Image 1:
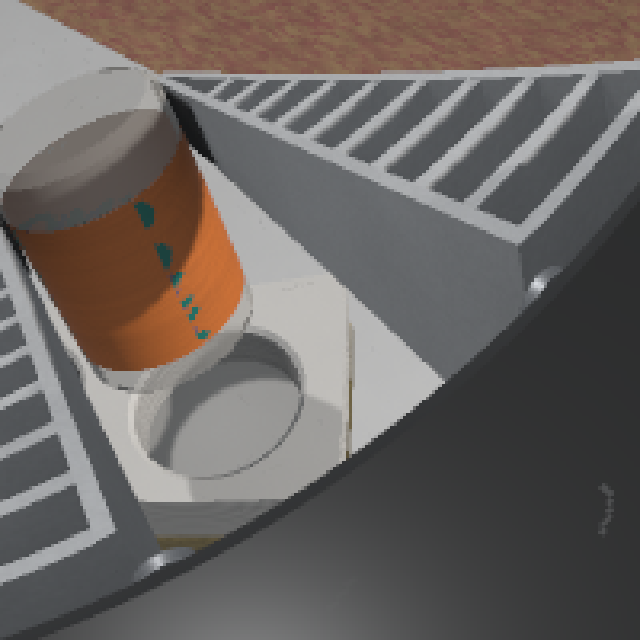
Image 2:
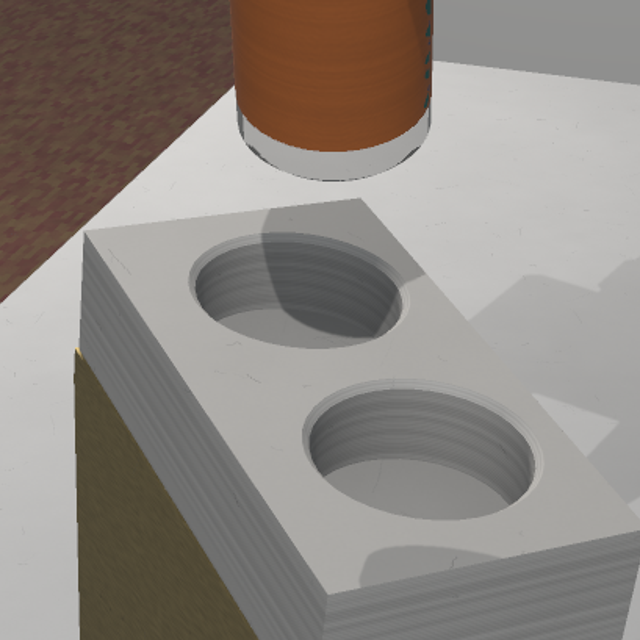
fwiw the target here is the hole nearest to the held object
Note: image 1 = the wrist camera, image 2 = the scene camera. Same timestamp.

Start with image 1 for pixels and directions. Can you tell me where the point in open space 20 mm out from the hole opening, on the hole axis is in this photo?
[201, 361]
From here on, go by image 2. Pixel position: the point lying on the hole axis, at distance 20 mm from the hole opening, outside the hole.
[309, 200]
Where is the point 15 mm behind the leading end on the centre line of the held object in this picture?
[333, 61]
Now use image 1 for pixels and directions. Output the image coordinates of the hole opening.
[215, 398]
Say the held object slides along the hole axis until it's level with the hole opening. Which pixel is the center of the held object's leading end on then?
[203, 406]
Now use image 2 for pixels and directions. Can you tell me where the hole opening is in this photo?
[300, 288]
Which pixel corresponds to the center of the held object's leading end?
[334, 125]
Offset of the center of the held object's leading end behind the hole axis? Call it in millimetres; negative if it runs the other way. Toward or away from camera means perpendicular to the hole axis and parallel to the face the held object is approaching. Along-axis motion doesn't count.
-1.6
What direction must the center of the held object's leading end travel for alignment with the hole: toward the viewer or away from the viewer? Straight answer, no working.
away
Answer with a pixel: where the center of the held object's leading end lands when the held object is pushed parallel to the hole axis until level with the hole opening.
[315, 294]
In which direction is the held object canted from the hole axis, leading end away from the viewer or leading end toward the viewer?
away
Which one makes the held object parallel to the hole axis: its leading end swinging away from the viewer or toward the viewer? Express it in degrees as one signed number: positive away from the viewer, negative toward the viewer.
-13
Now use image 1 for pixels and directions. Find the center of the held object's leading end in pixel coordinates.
[172, 331]
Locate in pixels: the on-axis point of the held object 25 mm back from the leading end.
[131, 249]
